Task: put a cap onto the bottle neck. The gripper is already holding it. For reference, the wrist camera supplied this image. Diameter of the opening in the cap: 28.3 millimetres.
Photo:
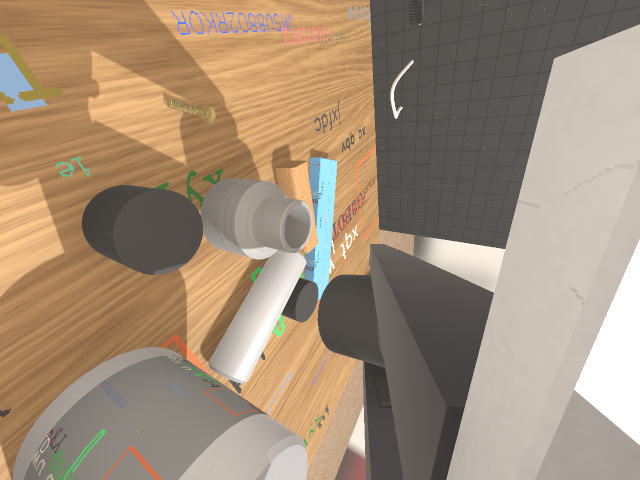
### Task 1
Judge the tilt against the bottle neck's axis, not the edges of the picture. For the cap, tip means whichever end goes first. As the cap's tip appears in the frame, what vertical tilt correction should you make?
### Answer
Tip tilted up
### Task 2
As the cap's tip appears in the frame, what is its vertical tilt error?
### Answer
Tip tilted down
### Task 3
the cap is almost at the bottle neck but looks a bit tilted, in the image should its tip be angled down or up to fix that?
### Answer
its tip should be angled up.
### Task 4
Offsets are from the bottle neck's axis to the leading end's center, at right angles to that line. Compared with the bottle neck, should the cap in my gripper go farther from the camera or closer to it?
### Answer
It should go farther from the camera.
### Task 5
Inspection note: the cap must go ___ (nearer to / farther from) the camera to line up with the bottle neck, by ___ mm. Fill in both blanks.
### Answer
Farther from, 1.4 mm
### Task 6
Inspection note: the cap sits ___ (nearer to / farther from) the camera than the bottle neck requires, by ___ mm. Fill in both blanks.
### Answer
Nearer to, 1.4 mm
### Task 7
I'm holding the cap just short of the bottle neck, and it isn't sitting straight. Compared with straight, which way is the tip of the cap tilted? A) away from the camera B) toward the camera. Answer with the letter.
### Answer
A
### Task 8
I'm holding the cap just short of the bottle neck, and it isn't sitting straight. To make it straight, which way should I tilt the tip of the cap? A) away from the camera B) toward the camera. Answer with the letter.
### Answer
B
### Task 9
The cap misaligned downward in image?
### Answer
Yes
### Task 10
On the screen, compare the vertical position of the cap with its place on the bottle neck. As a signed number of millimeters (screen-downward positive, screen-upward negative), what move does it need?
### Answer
-32.6 mm
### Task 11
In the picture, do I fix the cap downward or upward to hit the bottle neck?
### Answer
Fix it upward in the picture.
